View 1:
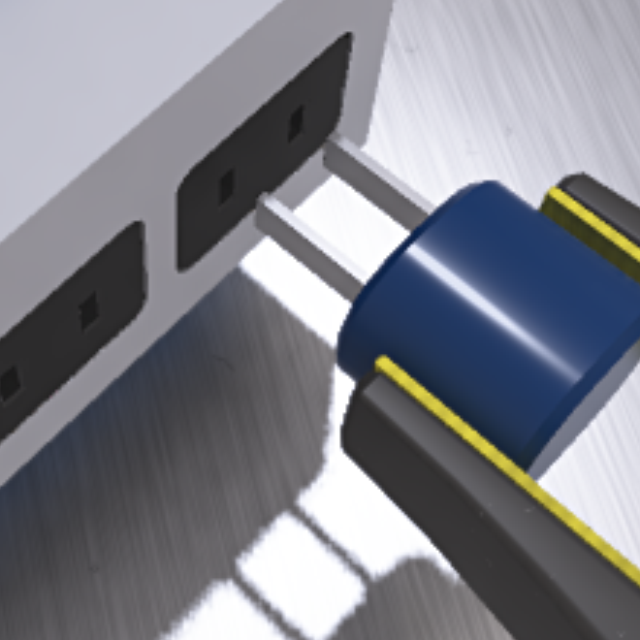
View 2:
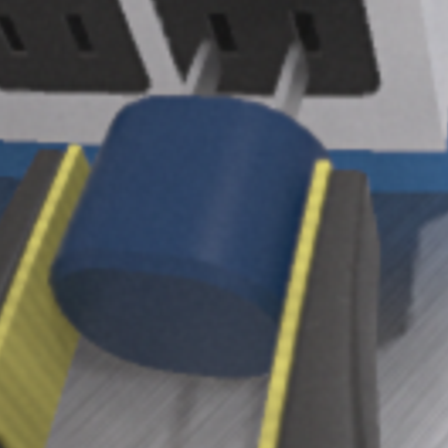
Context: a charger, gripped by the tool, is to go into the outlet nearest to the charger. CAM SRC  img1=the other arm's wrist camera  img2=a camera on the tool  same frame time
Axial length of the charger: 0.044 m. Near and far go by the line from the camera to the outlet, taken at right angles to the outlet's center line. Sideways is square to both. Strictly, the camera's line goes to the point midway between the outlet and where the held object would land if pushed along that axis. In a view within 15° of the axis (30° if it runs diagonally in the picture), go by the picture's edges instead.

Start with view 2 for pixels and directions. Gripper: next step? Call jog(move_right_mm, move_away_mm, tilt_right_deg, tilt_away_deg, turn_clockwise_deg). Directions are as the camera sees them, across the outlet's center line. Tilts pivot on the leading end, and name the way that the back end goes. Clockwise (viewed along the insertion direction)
jog(0.0, 0.3, 1, 1, -3)
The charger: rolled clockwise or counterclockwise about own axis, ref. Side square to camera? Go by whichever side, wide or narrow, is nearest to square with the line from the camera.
counterclockwise
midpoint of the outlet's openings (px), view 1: (263, 155)
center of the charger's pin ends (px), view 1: (292, 176)
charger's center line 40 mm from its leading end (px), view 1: (559, 385)
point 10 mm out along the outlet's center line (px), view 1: (324, 204)
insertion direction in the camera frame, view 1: [-0.70, -0.59, 0.40]
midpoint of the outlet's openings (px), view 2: (263, 34)
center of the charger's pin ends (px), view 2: (256, 56)
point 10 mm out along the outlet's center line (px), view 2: (246, 84)
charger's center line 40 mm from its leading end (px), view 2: (178, 297)
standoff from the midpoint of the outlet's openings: 5 mm
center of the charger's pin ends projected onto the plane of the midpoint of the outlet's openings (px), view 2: (264, 33)
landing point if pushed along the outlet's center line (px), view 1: (264, 154)
